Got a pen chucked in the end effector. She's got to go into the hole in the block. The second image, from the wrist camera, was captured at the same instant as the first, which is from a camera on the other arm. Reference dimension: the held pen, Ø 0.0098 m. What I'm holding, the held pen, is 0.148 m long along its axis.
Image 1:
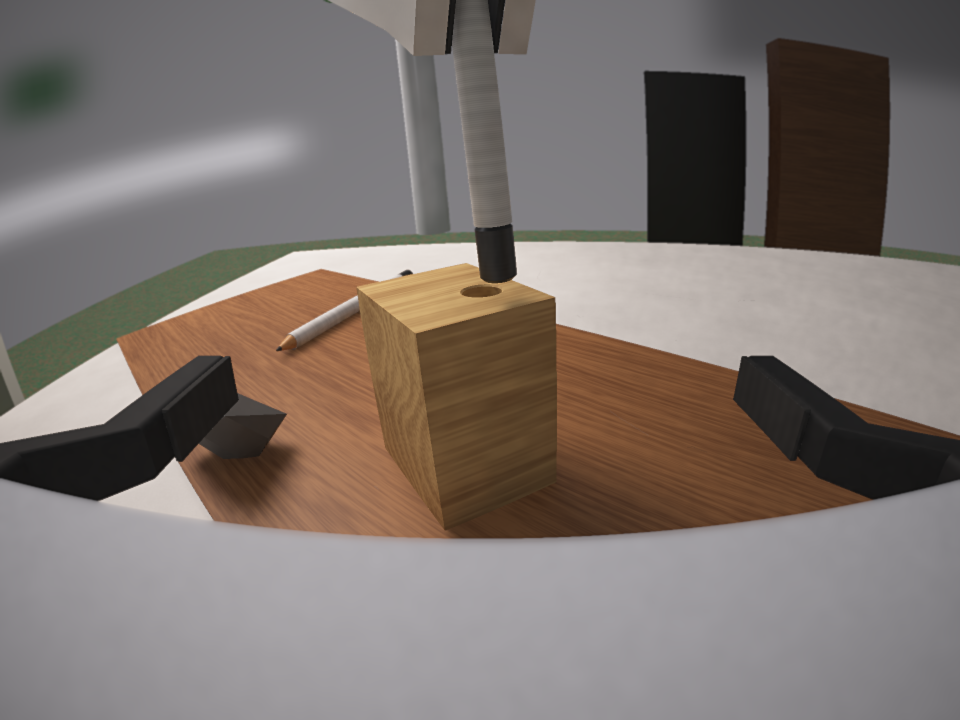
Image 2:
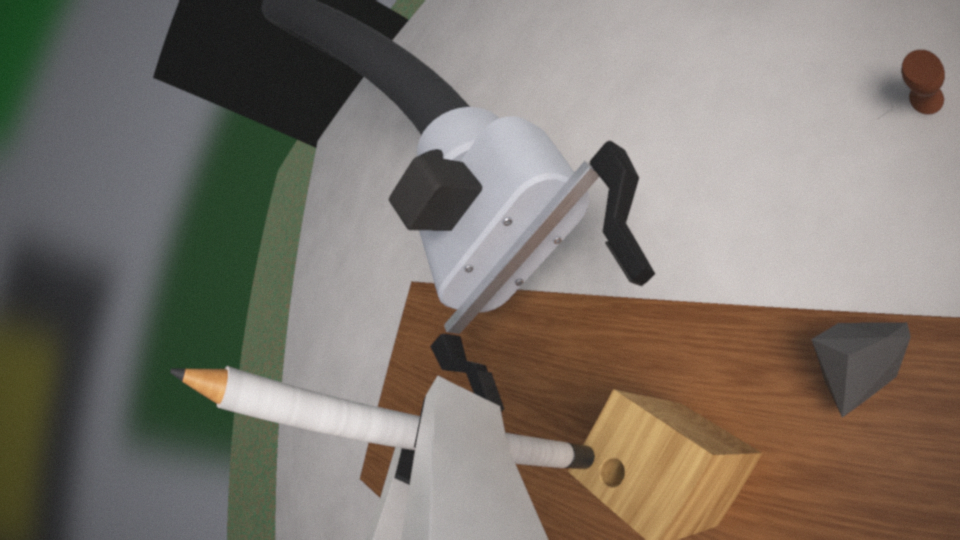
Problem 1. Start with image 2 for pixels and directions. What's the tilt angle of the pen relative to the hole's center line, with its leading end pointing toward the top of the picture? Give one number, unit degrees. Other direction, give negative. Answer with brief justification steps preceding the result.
Leading end at (586, 457)
50 mm back along its center line: (494, 446)
If it were straight, that would be at (491, 452)
The difference has a component of 6.3 px toward the top of the picture
At about 3.08 px/mm, that's 6.3 / 3.08 = 2.0 mm
Its tail end leans asin(2.0 / 50) = 2° that way, so its leading end points toward the bottom of the picture
Final answer: -2

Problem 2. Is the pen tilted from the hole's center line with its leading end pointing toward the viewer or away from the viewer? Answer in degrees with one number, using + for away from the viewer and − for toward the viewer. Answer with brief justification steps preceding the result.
If it were straight, the pen would be seen about 37° from end-on
It's seen about 36° from end-on
Its tail end leans 37 - 36 = 1° toward the viewer, so its leading end points away from the viewer
Final answer: 1

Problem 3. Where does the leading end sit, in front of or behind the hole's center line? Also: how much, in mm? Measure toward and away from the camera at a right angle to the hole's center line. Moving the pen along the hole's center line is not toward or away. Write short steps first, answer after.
Image 2: leading end at (586, 457), hole at (611, 472)
Image 1: leading end at (499, 278), hole at (481, 290)
Let g be the gap along the axis, d the offset away from image 2's camera, and s the offset downward in image 2
s ≈ -5.9 mm
In image 2 it looks 10.2 mm out along the axis: 0.56 g + 0.83 d + 0.02 s = 10.2
In image 1 it looks 2.8 mm out along the axis: 0.96 g - 0.14 d + 0.26 s = 2.8
Solving: g = 5.8 mm, d = 8.5 mm
Final answer: behind, 8.5 mm
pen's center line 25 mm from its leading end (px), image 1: (488, 183)
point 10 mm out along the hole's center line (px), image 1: (479, 256)
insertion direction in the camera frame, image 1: [0.07, 0.91, 0.41]
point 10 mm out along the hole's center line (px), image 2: (596, 472)
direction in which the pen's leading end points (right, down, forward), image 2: [0.74, 0.35, 0.58]
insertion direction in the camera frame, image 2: [0.76, 0.30, 0.58]
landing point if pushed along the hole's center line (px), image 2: (594, 457)
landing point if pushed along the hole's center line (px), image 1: (500, 299)

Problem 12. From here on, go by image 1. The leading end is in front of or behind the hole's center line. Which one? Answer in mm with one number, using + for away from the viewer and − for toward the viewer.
-9.2

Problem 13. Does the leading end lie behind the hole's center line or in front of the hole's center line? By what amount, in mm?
in front, 9.2 mm
